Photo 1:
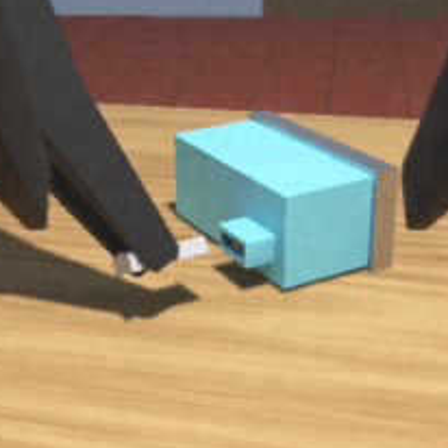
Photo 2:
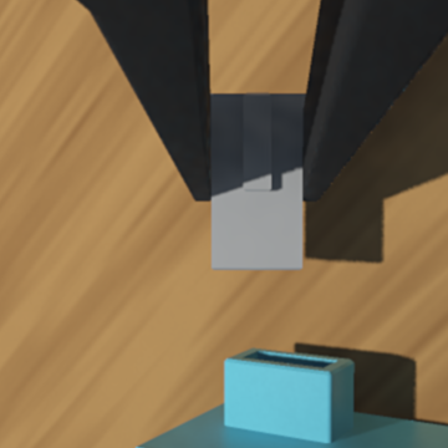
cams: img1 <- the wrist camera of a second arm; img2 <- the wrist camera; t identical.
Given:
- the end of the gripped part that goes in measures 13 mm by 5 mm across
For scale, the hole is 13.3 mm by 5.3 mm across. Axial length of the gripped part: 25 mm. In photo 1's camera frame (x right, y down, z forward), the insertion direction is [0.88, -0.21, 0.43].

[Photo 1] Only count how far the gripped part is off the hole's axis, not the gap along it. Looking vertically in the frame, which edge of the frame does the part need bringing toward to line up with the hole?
The bottom edge

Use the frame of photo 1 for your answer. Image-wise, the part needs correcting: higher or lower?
Lower

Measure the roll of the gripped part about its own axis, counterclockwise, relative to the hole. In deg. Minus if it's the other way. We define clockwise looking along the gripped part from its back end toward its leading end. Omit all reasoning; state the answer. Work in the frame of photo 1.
29

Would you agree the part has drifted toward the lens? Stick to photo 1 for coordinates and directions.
Yes
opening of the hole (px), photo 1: [232, 246]
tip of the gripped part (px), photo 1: [197, 246]
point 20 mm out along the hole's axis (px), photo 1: [175, 260]
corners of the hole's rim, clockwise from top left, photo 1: [221, 231], [243, 246], [243, 261], [221, 246]
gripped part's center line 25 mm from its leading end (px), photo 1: [122, 265]
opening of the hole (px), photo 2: [289, 359]
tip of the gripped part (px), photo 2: [256, 267]
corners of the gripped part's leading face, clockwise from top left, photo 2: [211, 265], [299, 265], [302, 270], [211, 270]
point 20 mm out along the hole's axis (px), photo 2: [289, 225]
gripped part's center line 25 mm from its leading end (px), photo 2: [256, 95]
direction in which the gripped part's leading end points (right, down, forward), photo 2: [0.00, 1.00, 0.05]
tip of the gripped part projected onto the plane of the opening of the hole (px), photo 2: [255, 362]
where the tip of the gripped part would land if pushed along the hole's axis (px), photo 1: [237, 236]
